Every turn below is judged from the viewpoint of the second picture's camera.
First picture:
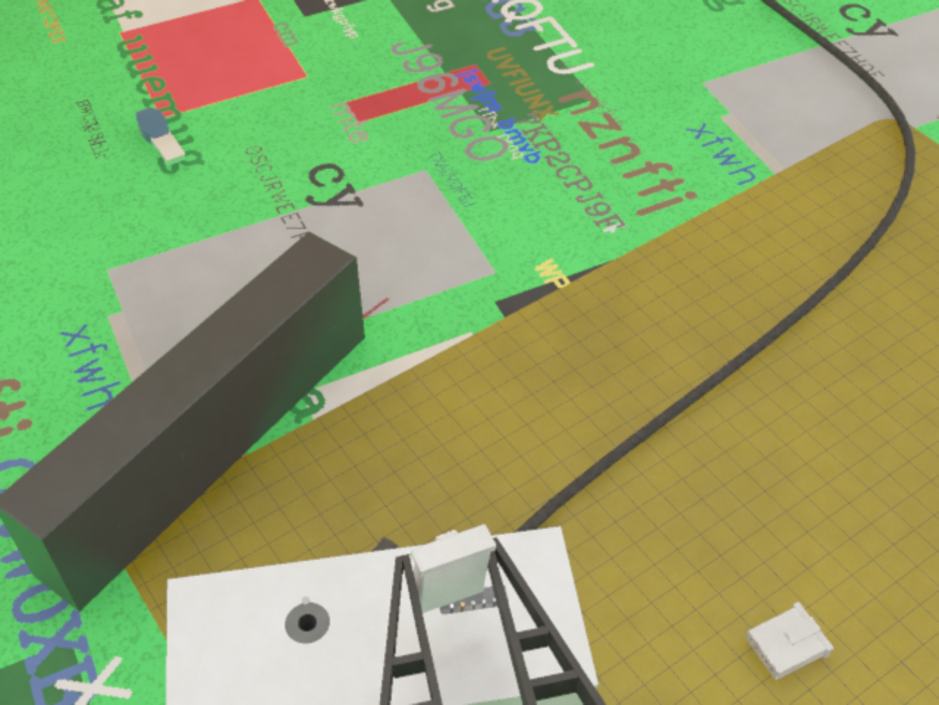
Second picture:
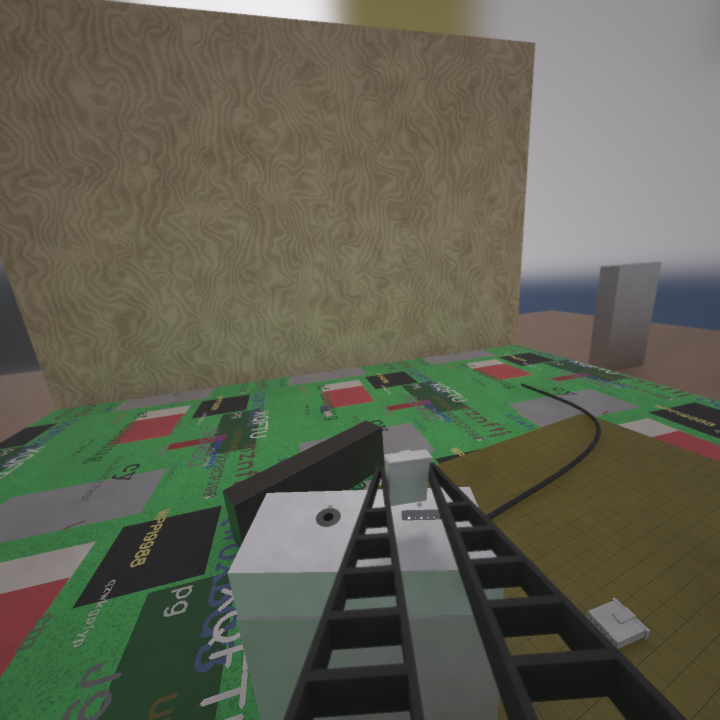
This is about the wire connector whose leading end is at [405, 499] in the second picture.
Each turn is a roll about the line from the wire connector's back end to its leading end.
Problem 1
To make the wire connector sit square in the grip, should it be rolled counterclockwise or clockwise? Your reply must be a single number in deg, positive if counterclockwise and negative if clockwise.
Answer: -12
